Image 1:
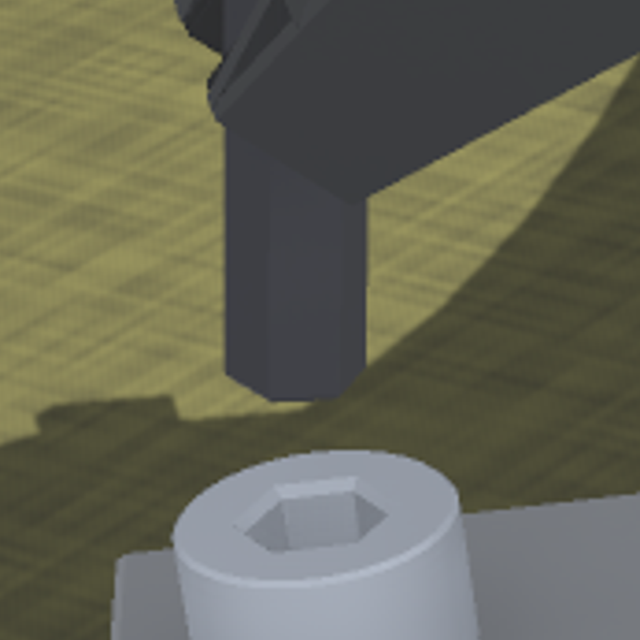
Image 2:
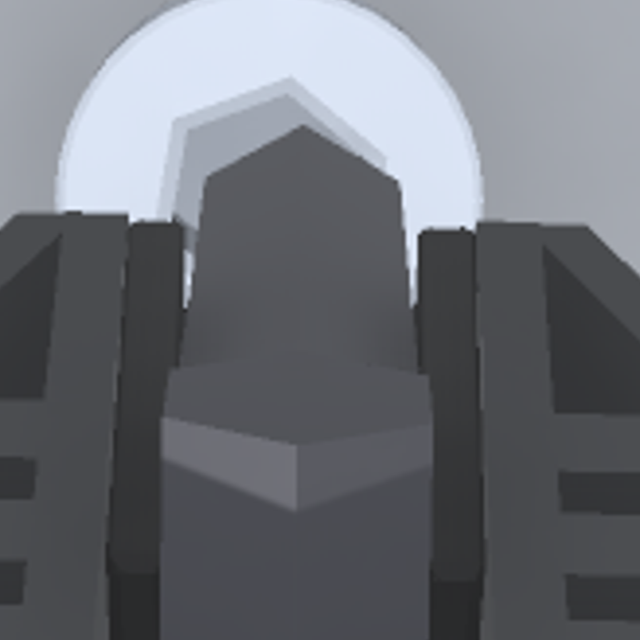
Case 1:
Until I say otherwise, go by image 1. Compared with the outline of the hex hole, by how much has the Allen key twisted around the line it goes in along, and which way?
Anticlockwise, 9°.

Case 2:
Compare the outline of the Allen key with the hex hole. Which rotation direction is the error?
Counterclockwise

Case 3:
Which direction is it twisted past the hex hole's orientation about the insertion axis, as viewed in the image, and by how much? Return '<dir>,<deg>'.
counterclockwise,9

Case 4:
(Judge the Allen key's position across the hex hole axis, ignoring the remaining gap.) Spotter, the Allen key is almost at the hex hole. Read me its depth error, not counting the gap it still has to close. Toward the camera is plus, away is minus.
-1.3 mm

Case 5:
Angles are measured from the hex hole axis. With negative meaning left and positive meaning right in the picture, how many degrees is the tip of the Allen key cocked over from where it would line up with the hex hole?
-9°

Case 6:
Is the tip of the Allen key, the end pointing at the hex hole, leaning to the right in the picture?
No

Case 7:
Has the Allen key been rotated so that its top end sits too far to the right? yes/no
yes
